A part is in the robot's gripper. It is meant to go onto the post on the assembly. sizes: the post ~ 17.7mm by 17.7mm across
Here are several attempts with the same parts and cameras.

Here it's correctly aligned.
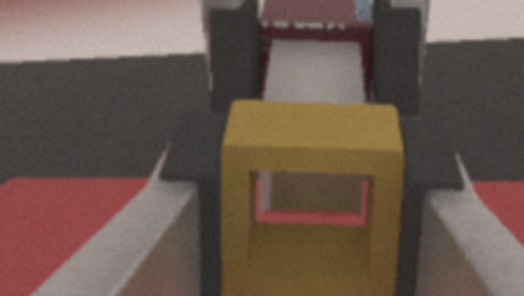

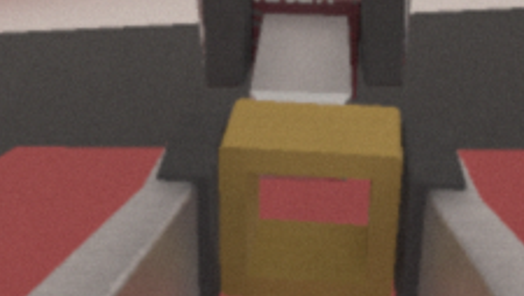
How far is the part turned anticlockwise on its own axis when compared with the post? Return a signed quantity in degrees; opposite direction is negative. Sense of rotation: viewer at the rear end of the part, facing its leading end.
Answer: 0
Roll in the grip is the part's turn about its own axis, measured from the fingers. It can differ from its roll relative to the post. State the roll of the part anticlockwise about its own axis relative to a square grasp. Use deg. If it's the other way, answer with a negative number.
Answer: 0
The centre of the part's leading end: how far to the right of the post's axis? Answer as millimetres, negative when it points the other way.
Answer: 2.9
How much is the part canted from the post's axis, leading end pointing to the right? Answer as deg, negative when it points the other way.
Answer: 3
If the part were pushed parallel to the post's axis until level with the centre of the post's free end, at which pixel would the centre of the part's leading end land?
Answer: (315, 145)
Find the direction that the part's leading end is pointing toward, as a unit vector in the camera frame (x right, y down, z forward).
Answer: [0.07, -0.41, 0.91]

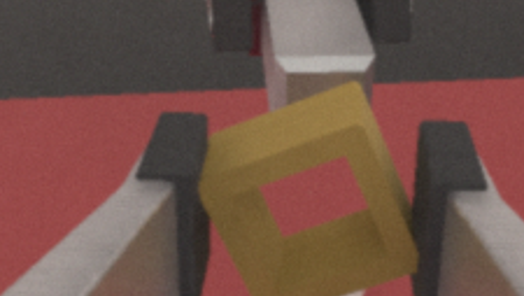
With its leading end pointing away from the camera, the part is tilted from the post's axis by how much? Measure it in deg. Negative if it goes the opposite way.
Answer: 7
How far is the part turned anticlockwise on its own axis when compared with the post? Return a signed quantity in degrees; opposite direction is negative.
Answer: 24
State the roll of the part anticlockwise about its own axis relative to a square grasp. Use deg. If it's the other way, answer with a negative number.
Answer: 24
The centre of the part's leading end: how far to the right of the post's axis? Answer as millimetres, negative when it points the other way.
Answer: -4.4
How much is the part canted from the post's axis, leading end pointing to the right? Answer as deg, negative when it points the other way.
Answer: 5
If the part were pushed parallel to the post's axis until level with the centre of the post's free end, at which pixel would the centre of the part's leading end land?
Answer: (304, 132)
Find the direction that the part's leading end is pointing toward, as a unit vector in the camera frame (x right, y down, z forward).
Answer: [0.02, -0.39, 0.92]

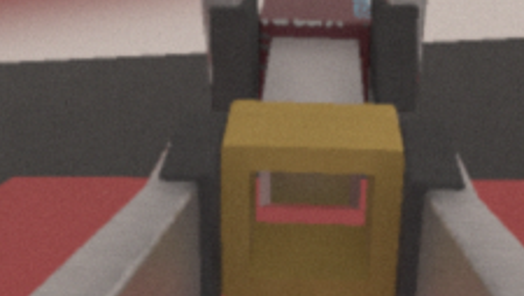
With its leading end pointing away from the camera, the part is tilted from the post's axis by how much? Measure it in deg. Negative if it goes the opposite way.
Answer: 0
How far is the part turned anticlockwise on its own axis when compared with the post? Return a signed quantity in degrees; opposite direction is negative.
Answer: 0
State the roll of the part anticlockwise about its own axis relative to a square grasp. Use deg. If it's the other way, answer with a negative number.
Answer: 0
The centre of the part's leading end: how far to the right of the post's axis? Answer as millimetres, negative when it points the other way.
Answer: 0.2
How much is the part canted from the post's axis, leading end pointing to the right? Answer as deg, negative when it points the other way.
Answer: 0
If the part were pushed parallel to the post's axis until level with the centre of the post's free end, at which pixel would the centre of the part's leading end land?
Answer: (311, 167)
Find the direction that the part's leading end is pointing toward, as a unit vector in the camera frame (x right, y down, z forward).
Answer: [0.01, -0.39, 0.92]
